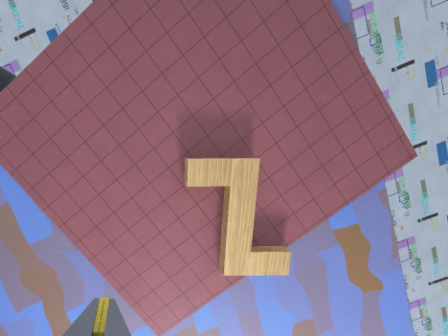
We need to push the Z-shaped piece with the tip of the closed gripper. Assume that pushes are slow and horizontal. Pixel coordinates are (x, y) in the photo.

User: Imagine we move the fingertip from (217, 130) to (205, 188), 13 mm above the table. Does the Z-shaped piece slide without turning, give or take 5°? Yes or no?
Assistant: No
